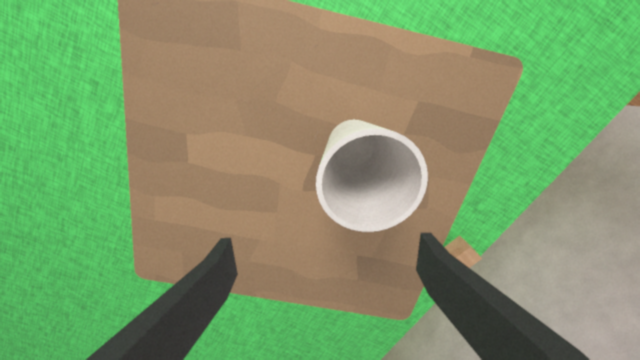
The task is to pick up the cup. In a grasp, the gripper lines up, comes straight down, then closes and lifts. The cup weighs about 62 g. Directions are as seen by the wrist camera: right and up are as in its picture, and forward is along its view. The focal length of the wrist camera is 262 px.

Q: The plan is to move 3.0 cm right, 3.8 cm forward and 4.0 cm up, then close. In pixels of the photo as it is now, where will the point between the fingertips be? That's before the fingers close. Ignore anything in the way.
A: (368, 178)

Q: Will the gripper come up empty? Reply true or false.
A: false
